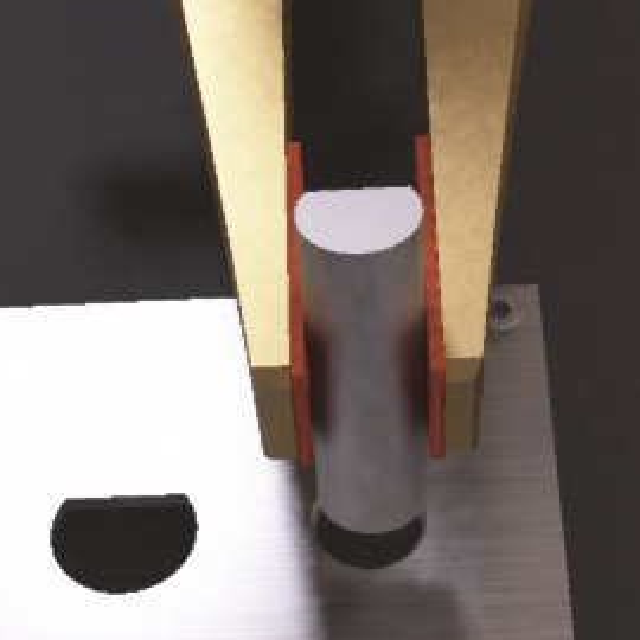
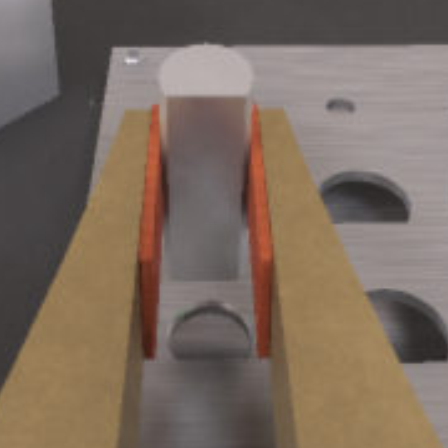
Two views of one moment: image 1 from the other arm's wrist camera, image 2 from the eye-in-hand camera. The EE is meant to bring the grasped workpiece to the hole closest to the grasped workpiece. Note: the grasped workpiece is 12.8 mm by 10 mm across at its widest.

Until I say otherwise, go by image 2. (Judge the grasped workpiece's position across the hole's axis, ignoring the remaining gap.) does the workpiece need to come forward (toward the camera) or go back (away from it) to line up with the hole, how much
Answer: forward, 4 mm

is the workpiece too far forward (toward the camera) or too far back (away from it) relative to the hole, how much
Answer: too far back, 4 mm

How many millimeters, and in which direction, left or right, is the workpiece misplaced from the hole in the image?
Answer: 1 mm, left

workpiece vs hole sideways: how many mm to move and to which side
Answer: 1 mm, right

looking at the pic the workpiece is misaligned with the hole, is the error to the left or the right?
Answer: to the left

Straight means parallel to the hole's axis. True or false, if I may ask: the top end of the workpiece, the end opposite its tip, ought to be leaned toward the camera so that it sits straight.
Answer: False
